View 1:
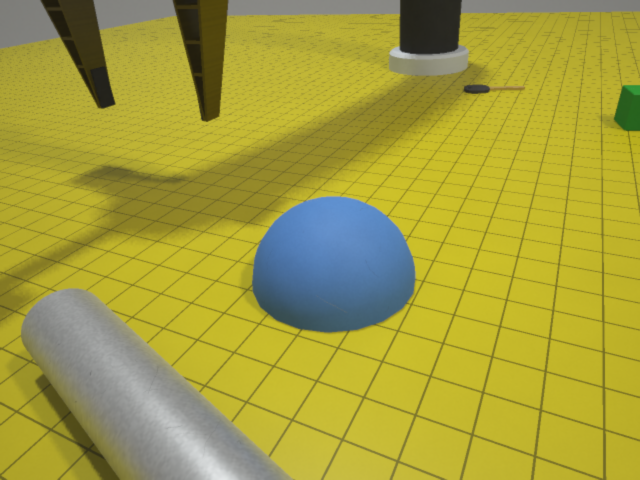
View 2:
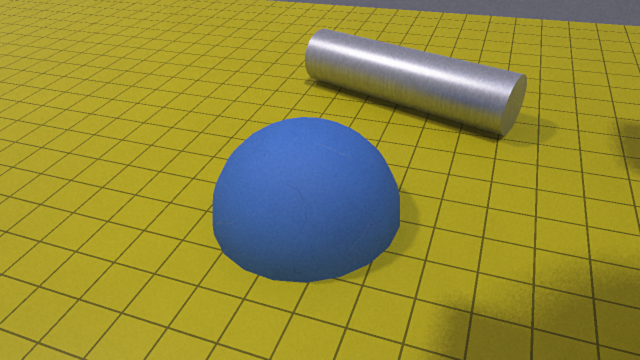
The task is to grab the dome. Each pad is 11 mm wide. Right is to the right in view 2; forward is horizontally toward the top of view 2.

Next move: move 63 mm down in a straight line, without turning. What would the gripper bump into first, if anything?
The table
